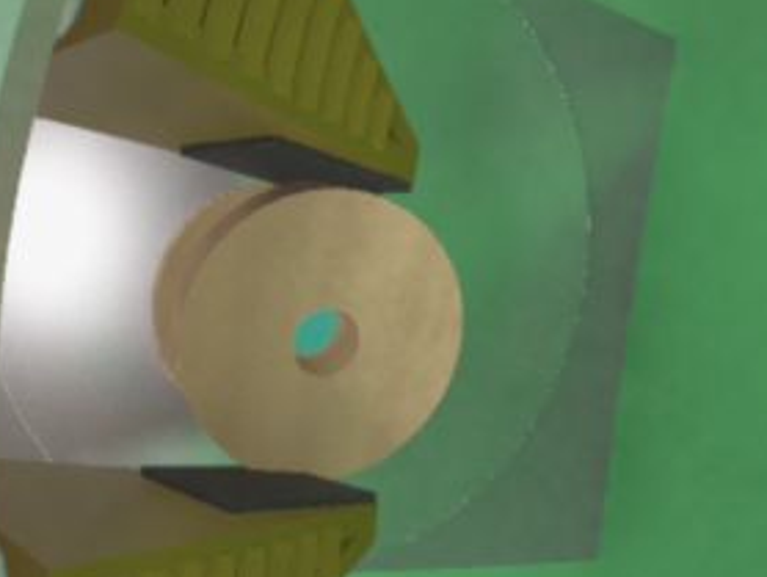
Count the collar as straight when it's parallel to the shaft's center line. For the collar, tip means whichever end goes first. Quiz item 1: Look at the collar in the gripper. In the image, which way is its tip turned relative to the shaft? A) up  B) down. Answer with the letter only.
A
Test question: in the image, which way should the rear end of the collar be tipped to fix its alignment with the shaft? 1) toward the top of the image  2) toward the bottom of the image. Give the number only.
1
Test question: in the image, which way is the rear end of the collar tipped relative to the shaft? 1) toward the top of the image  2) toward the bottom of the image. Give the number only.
2
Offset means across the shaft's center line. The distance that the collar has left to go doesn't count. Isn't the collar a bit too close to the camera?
Yes
